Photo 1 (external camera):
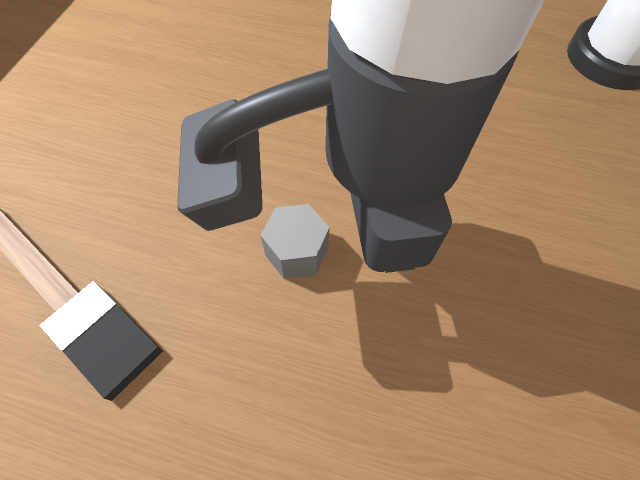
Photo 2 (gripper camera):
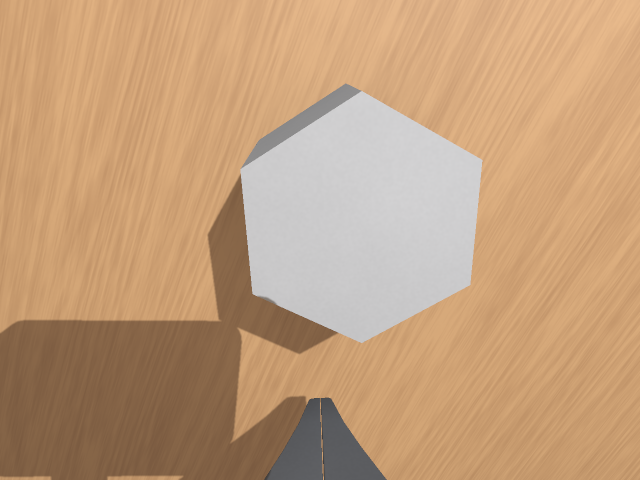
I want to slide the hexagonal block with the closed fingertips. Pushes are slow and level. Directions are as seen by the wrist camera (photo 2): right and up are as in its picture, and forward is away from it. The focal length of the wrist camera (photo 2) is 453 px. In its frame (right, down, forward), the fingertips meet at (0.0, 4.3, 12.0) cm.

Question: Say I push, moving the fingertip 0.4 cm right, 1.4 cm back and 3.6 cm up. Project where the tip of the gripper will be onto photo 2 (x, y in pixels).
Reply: (339, 270)

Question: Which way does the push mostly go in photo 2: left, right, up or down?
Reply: up

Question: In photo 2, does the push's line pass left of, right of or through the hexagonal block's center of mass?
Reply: Through it

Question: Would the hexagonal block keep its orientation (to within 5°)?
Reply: Yes.
